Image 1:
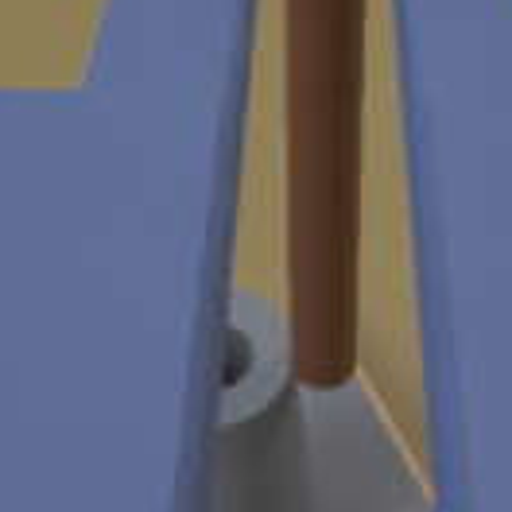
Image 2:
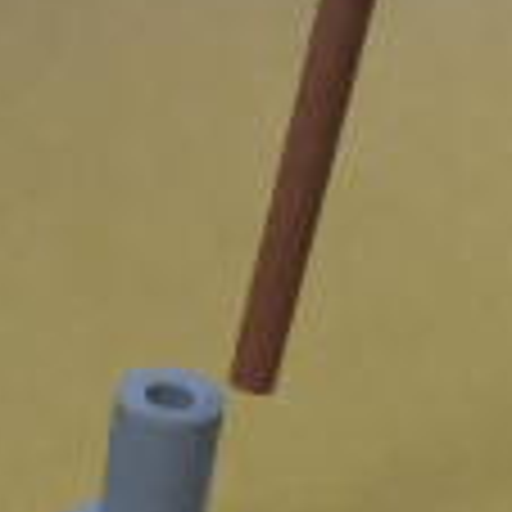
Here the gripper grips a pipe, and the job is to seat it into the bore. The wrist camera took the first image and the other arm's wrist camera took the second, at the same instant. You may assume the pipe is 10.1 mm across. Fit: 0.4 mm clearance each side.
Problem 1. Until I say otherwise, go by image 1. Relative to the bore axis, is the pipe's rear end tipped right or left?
Right

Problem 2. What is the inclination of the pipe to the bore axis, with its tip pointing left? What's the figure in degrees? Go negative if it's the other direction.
4

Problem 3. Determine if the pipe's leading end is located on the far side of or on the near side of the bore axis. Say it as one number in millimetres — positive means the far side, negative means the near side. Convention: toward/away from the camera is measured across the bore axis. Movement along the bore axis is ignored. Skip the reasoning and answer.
-6

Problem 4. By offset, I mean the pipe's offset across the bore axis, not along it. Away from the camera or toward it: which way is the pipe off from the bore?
toward

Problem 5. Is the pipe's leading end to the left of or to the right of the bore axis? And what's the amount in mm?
16 mm right

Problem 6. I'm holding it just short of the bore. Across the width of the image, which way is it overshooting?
To the right.
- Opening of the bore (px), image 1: (217, 354)
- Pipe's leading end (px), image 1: (322, 359)
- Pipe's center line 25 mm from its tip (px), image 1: (323, 250)
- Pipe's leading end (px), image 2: (251, 383)
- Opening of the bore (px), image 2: (170, 393)
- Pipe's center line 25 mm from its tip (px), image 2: (278, 274)
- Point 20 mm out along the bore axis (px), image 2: (183, 308)
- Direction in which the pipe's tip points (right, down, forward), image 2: [-0.17, 0.80, 0.57]
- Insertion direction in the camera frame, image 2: [-0.11, 0.79, 0.61]
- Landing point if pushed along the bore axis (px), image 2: (248, 397)
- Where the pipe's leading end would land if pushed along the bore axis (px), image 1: (324, 373)
